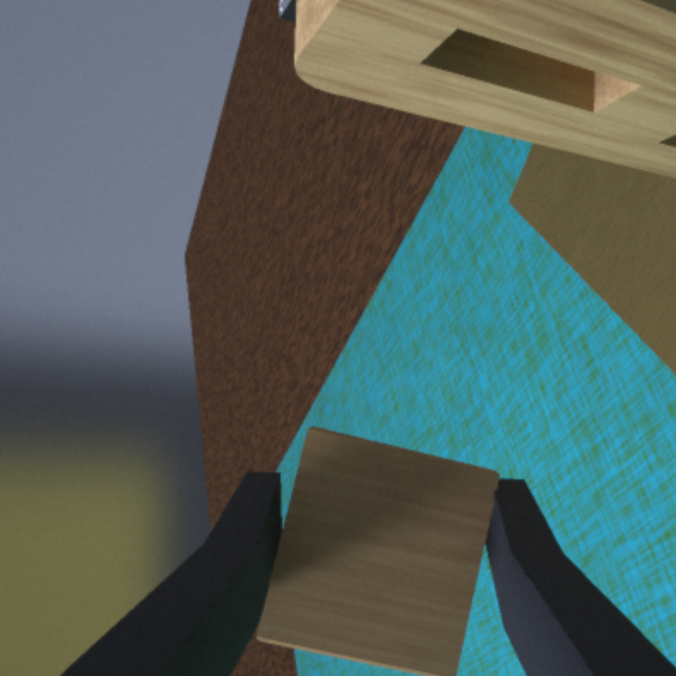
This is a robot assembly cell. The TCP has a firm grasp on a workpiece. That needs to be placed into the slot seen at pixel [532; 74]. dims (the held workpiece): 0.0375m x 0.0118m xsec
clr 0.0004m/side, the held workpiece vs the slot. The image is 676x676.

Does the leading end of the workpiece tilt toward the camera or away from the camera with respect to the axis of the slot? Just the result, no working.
away

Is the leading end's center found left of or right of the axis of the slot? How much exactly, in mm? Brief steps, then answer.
Leading end at (401, 449), slot at (532, 74)
Gap along the axis ≈ 66.6 mm
Pushed straight in, it lands at (411, 115)
Its miss has a component of 119.8 px left
Scale that way ≈ 5.36 px/mm
Offset = 119.8 / 5.36 = 22.4 mm
Answer: 22.4 mm left

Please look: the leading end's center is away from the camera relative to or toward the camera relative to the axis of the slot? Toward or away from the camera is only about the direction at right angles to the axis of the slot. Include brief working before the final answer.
Leading end at (401, 449), slot at (532, 74)
Gap along the axis ≈ 66.6 mm
Pushed straight in, it lands at (411, 115)
Its miss has a component of 39.2 px away from the camera
Scale that way ≈ 2.45 px/mm
Offset = 39.2 / 2.45 = 16.0 mm
Answer: away

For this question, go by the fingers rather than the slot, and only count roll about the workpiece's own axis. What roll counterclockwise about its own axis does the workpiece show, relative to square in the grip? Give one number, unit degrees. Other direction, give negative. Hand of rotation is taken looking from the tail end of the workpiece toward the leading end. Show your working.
Across its leading end, its midline runs from (312, 428) to (489, 471)
Square in the fingers, that would run from (312, 428) to (491, 470)
So it's rolled about 6° clockwise
Answer: -6

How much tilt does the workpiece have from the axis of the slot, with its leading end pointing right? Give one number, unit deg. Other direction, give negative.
11

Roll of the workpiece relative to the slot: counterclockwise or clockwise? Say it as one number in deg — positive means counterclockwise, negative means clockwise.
20

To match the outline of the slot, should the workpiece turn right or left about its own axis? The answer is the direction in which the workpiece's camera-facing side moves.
right

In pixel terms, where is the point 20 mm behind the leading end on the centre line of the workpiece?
(378, 550)

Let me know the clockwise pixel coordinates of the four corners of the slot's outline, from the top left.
(419, 63), (457, 28), (641, 85), (594, 112)

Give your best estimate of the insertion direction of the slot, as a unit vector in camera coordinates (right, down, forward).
[0.03, -1.00, 0.03]

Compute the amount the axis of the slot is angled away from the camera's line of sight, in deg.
64

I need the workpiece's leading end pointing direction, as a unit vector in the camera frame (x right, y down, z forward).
[0.23, -0.97, 0.11]

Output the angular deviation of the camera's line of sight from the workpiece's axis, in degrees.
85
